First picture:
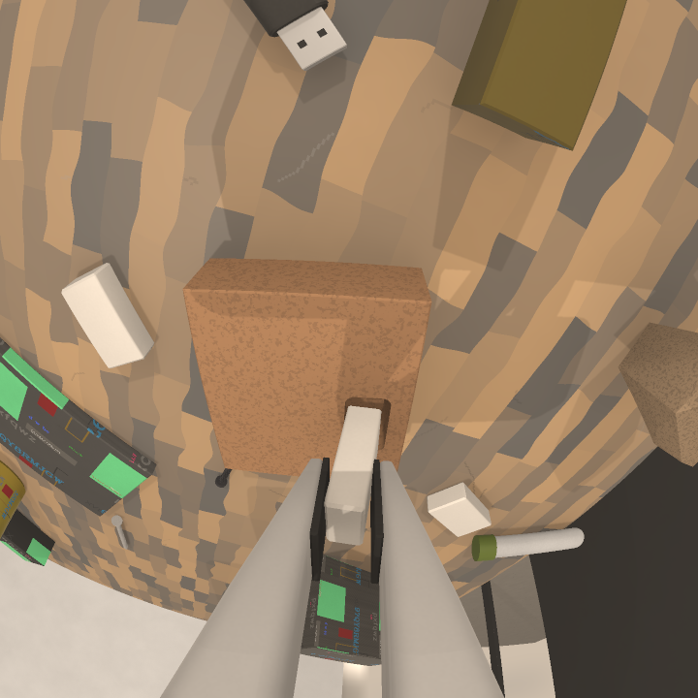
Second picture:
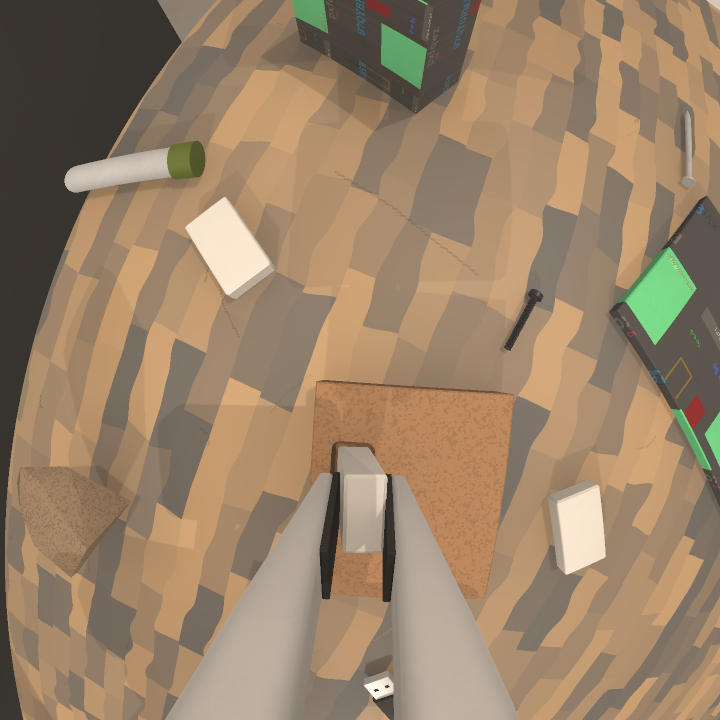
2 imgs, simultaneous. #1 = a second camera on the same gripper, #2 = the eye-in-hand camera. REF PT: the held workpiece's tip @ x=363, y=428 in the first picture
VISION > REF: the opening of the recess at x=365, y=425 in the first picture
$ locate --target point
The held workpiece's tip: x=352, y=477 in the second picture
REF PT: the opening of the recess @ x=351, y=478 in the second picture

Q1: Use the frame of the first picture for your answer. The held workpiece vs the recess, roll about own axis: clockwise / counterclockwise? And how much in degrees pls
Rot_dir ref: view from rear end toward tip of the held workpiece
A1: 2° counterclockwise
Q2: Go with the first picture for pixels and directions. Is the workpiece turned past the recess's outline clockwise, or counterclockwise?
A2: counterclockwise
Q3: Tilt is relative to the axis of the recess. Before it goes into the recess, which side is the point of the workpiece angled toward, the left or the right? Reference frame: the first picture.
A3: It's angled toward the right.
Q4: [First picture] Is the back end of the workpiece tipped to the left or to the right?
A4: left
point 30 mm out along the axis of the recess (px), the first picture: x=364, y=511
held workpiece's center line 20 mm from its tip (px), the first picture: x=353, y=481
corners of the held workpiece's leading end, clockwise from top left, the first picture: x=351, y=405, x=378, y=409, x=375, y=449, x=350, y=446
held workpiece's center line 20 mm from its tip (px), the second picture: x=358, y=497
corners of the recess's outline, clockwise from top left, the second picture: x=332, y=440, x=375, y=443, x=369, y=514, x=327, y=510
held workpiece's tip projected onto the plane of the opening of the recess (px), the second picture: x=353, y=476
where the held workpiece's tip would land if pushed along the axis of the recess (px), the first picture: x=363, y=427
